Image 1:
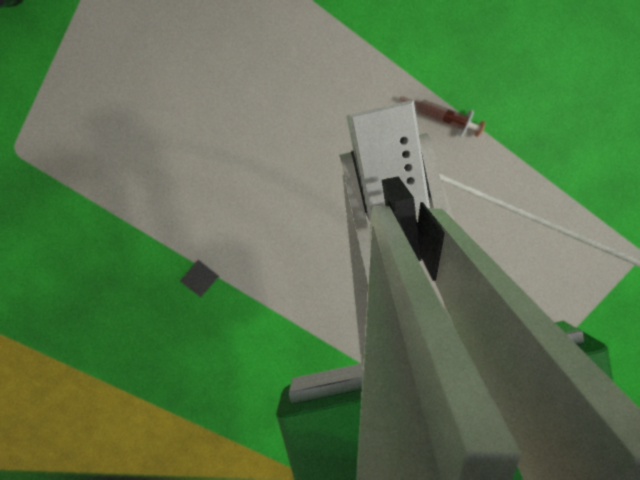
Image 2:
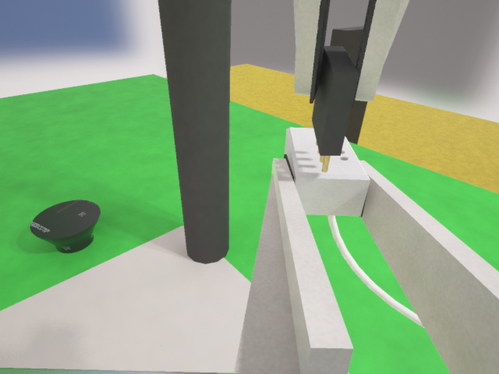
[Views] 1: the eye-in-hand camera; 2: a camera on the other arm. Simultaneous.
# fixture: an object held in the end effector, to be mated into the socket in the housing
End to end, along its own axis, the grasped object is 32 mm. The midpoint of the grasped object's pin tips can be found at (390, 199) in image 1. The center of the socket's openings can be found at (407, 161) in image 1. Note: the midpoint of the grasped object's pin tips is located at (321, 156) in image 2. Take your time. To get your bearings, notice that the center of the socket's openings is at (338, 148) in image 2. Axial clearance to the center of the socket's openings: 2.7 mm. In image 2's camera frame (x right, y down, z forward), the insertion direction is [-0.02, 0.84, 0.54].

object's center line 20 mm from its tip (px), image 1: (400, 218)
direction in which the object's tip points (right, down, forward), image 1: [-0.01, -0.41, 0.91]
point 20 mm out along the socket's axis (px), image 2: (349, 95)
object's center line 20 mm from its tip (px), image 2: (331, 100)
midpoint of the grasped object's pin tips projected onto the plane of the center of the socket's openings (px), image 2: (320, 163)
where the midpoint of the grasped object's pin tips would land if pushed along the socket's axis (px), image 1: (389, 198)
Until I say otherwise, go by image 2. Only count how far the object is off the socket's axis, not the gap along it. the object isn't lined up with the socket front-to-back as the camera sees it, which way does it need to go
back, away from the camera
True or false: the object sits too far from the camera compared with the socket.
False
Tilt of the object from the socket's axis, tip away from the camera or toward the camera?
away
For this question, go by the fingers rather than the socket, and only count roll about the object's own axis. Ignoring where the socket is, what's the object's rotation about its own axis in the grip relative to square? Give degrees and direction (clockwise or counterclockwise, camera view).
14° counterclockwise
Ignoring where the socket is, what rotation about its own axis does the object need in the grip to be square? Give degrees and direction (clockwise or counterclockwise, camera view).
14° clockwise
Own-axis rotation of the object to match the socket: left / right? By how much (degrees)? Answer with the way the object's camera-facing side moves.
1° right
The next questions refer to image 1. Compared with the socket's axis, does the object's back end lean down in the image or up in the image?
down
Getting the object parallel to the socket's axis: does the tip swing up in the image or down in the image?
down
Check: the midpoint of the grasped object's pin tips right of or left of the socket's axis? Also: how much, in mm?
6 mm left
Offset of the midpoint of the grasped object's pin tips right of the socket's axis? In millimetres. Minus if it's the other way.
-6
